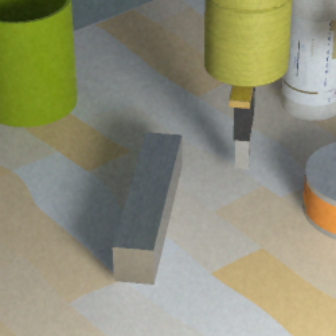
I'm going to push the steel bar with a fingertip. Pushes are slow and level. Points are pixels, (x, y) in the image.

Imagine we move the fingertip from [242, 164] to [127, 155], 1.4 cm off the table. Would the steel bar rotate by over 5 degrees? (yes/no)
yes
